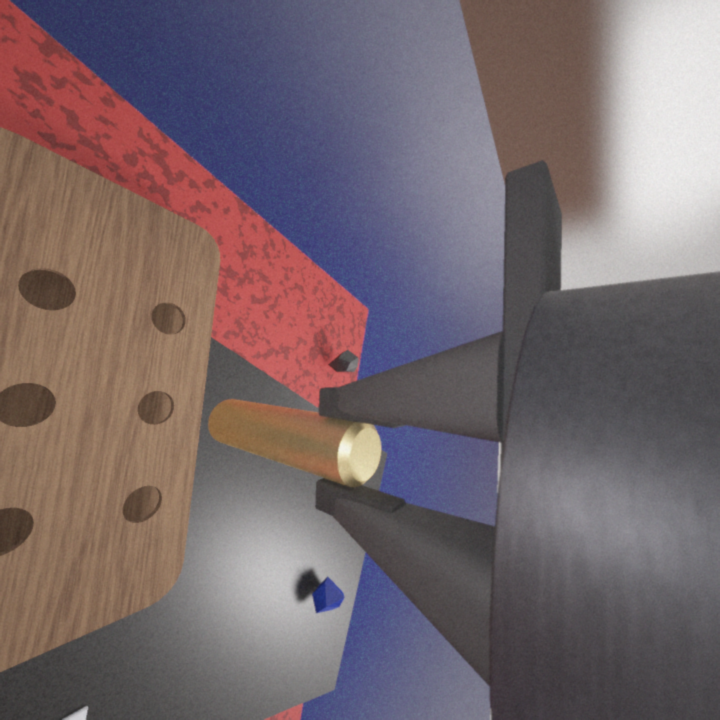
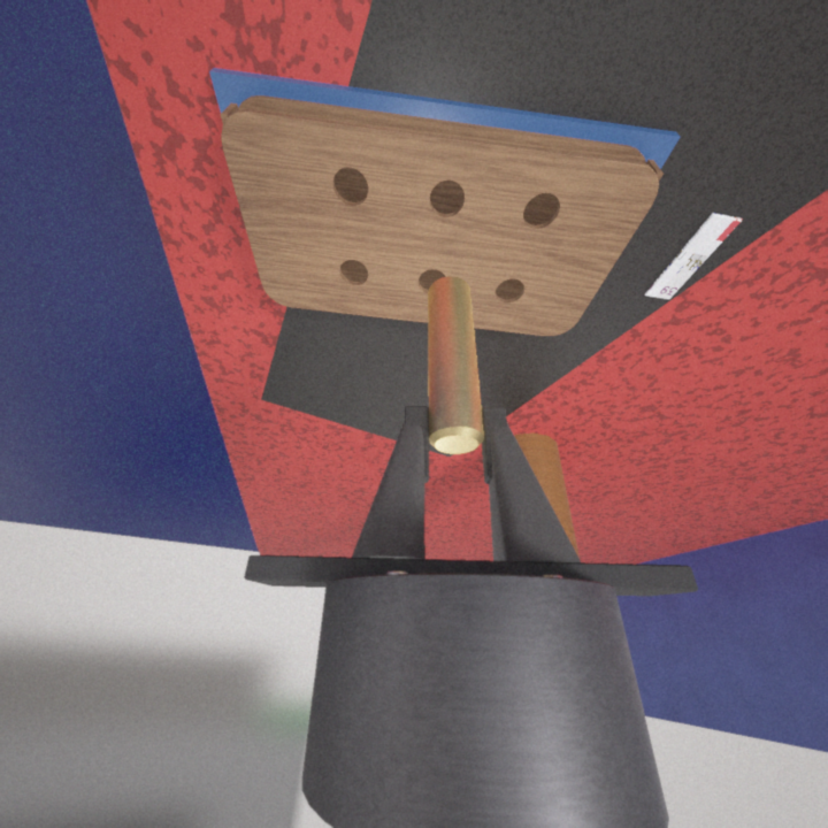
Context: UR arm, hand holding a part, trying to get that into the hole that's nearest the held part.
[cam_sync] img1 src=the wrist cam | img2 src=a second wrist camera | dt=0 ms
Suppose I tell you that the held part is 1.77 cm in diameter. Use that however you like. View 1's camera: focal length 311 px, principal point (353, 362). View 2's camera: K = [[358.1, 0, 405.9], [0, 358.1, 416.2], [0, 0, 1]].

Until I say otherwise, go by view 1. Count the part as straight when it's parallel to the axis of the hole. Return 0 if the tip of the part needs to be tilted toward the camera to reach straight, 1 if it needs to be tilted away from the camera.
0
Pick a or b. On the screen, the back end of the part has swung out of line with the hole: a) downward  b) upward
a
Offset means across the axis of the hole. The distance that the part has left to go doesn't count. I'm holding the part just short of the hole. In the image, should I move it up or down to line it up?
up
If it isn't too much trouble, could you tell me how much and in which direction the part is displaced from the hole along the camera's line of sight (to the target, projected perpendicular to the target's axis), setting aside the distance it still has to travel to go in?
2 mm toward the camera
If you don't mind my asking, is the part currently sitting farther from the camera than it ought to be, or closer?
closer
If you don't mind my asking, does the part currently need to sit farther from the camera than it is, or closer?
farther
